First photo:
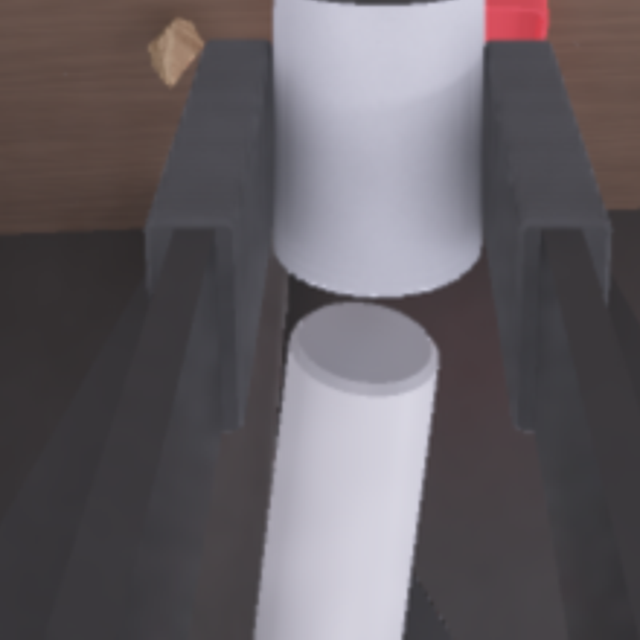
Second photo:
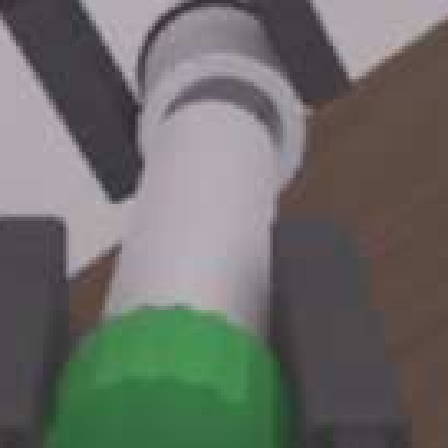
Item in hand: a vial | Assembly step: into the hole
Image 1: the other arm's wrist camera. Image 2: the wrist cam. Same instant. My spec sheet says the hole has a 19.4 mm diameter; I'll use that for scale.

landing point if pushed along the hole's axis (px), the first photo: (366, 247)
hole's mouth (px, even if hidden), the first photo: (377, 243)
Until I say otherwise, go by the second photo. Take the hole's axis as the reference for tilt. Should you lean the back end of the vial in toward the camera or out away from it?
toward
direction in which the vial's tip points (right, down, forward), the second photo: [0.09, -0.23, 0.97]
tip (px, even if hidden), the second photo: (212, 158)
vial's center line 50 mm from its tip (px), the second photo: (183, 344)
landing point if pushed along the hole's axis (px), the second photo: (210, 132)
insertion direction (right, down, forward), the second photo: [0.00, -0.16, 0.99]
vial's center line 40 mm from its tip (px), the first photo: (327, 636)
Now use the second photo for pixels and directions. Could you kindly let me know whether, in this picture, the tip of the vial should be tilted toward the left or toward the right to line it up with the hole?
The tip should be tilted toward the left.
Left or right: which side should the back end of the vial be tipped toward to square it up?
Right
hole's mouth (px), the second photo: (222, 135)
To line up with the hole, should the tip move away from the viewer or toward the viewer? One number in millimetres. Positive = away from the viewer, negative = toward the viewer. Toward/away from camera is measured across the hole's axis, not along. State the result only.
0.6
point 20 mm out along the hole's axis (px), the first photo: (375, 396)
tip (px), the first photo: (365, 340)
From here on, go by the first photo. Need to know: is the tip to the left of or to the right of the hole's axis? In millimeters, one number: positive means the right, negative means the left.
-1.4
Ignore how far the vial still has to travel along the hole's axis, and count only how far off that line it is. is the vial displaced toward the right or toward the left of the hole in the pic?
toward the left
